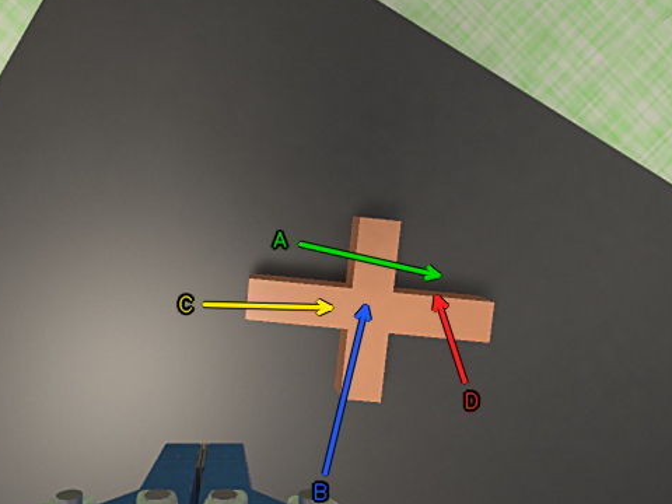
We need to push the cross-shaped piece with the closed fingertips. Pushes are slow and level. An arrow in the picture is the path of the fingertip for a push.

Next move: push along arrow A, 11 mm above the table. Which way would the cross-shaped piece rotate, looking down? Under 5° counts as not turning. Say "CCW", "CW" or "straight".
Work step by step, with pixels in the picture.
The push goes from (300, 244) to (438, 275).
In the picture, it goes mostly right.
The center of mass is at (366, 307).
The push's line passes above the center of mass.
Pushing right, above the center of mass, turns it clockwise.
Answer: CW
